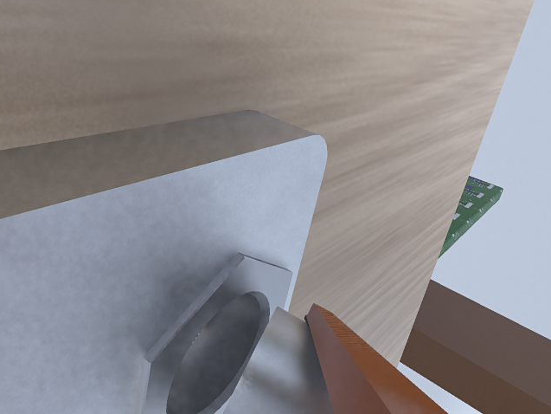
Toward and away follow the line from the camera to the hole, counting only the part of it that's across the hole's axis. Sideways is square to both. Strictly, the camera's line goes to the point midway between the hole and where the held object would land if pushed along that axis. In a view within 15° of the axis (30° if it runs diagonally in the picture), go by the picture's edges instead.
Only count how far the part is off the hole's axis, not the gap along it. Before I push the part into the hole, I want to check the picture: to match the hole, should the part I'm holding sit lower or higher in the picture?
lower
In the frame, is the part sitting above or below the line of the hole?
Above
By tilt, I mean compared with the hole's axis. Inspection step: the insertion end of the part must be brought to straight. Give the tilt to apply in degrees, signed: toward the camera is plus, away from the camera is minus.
-20°
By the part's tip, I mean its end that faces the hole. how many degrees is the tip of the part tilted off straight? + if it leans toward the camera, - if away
+20°
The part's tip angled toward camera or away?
toward
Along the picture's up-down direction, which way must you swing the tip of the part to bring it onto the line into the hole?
Upward
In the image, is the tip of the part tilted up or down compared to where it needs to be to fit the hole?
down
